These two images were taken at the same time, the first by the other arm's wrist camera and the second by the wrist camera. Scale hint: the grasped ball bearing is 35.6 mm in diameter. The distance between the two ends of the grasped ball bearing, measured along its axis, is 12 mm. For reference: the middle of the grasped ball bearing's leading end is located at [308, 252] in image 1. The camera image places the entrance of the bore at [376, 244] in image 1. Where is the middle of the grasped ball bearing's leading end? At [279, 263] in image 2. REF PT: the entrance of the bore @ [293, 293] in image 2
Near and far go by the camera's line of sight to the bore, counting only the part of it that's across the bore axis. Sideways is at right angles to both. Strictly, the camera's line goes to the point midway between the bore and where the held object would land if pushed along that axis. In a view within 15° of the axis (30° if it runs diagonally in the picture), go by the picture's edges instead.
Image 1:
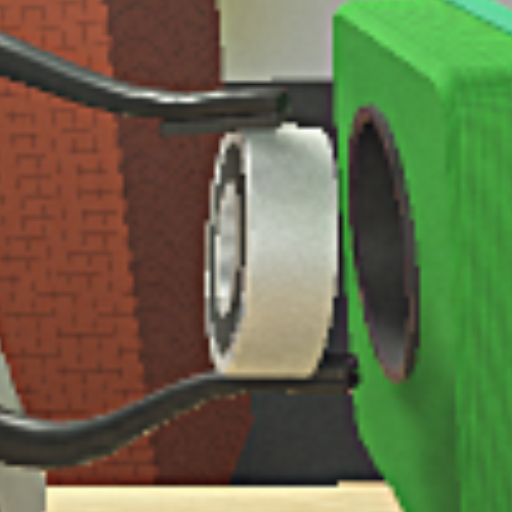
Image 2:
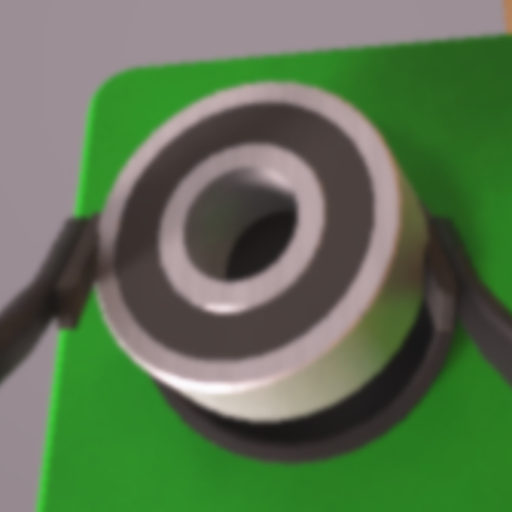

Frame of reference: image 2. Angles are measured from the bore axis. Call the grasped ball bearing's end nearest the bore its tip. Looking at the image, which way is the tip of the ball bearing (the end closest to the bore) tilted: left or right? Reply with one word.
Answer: right

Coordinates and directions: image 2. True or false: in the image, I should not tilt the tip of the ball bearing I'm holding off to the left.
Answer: False

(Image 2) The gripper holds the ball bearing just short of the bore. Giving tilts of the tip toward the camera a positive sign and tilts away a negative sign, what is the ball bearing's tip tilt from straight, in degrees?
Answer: +5°

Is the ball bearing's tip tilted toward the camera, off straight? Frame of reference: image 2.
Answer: Yes.

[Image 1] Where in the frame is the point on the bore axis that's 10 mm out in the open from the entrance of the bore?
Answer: [308, 252]

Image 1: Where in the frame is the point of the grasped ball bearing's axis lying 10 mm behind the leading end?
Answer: [239, 249]

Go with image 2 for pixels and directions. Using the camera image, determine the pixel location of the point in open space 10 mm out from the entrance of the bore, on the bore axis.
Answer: [279, 263]

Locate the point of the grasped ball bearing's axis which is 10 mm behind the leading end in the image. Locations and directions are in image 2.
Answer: [246, 230]

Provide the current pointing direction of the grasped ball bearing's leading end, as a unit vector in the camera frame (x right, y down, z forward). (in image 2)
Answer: [0.35, 0.52, 0.78]

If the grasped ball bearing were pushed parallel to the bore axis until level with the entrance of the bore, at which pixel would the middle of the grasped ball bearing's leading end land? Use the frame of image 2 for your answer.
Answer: [293, 293]

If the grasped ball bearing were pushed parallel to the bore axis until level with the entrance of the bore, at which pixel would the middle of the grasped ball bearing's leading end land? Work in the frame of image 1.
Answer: [376, 244]
